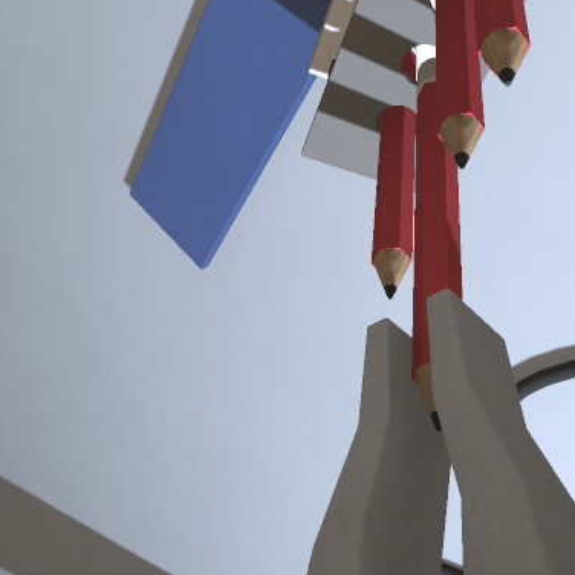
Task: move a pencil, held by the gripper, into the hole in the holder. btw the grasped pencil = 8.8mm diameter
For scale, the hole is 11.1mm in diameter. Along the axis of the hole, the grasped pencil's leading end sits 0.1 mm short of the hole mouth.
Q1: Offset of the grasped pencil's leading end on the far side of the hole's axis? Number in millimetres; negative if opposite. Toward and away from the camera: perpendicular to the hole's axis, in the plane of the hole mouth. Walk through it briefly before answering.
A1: Leading end at [435, 72], hole at [424, 66]
Gap along the axis ≈ 0.1 mm
Pushed straight in, it lands at [435, 71]
Its miss has a component of 5.9 px away from the camera
Scale that way ≈ 3.81 px/mm
Offset = 5.9 / 3.81 = 1.5 mm
Final answer: 1.5
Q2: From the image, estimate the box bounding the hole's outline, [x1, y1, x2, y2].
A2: [401, 44, 448, 86]
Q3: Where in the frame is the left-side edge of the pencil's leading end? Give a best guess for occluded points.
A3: [421, 72]
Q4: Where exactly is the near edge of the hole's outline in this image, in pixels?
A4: [424, 44]
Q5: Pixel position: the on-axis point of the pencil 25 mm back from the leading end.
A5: [436, 132]
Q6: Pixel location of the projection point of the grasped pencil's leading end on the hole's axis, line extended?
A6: [424, 66]
